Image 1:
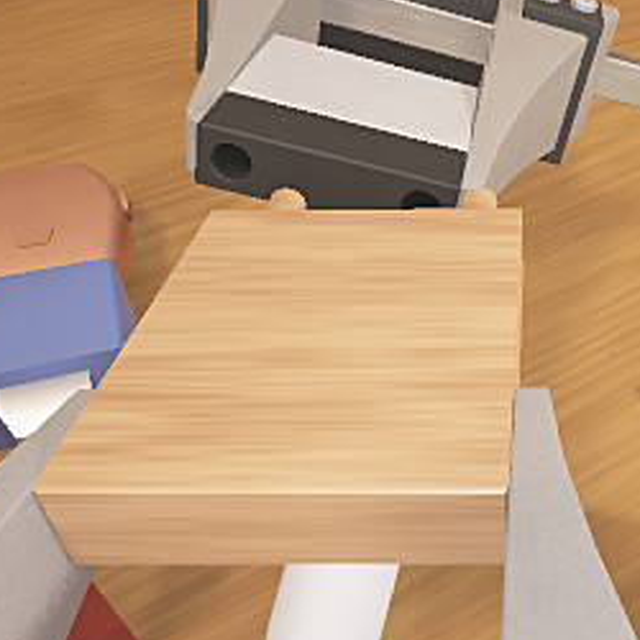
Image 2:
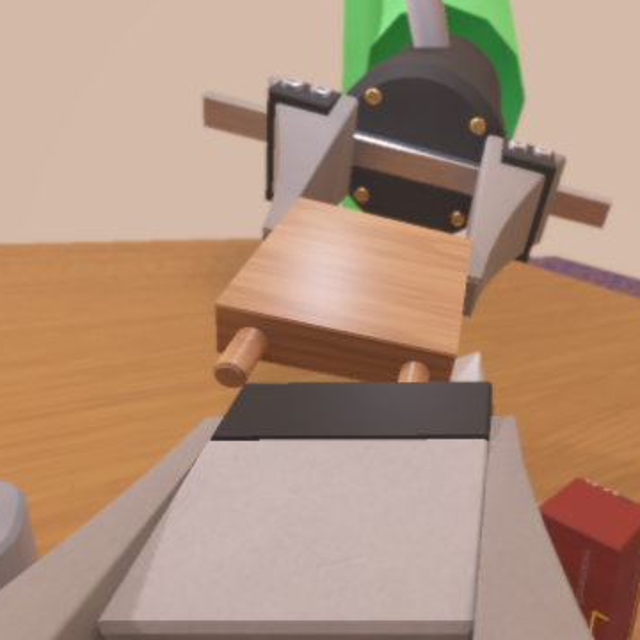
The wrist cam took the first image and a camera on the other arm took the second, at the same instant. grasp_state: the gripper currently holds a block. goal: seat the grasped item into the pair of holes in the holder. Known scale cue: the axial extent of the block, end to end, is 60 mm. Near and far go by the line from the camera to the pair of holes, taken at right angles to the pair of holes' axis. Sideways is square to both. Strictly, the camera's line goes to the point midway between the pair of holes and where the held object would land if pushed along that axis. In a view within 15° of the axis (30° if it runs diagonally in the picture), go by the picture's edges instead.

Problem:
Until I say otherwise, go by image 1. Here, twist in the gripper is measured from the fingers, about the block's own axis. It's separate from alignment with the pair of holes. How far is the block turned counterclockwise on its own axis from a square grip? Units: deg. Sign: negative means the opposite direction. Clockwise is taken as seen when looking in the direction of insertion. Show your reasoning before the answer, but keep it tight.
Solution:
Across its tip, its midline runs from (272, 202) to (496, 201)
Square in the fingers, that would run from (272, 202) to (496, 201)
So it's rolled about 0°
Answer: 0
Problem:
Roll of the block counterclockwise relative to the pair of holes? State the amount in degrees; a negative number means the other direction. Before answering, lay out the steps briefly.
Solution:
Across its tip, its midline runs from (272, 202) to (496, 201)
Matched to the pair of holes, that would run from (270, 174) to (493, 227)
So it's rolled about 16° counterclockwise
Answer: 16
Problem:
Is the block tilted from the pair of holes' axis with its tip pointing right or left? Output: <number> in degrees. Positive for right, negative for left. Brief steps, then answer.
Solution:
Tip at (384, 201)
50 mm back along its center line: (306, 447)
If it were straight, that would be at (300, 447)
The difference has a component of 5.5 px right
At about 10.29 px/mm, that's 5.5 / 10.29 = 0.5 mm
Its back end leans asin(0.5 / 50) = 1° that way, so its tip points left
Answer: -1
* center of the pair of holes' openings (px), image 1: (327, 186)
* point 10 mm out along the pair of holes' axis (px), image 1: (311, 220)
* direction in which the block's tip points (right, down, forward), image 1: [0.01, -0.59, 0.81]
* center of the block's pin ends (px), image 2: (319, 395)
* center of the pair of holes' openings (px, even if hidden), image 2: (372, 406)
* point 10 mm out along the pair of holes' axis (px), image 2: (384, 368)
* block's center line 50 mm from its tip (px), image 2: (377, 256)
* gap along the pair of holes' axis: 1.8 mm
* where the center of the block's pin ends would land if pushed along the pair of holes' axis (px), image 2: (316, 402)
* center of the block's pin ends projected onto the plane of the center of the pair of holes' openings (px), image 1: (386, 195)
